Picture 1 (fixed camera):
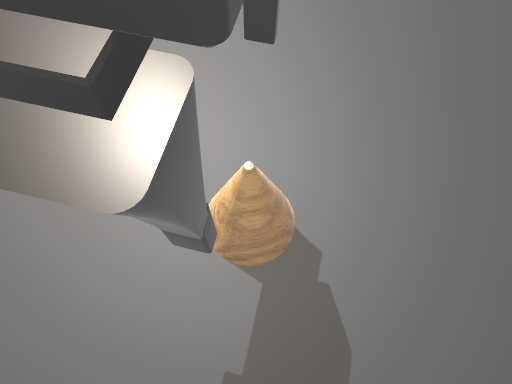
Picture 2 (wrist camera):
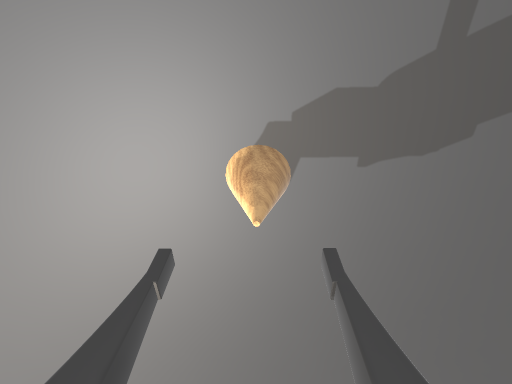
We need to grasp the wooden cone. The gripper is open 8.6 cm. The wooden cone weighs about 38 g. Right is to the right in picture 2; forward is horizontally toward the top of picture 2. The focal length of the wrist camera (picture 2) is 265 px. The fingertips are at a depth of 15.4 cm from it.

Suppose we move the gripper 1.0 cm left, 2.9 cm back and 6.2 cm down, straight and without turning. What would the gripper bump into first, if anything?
Nothing
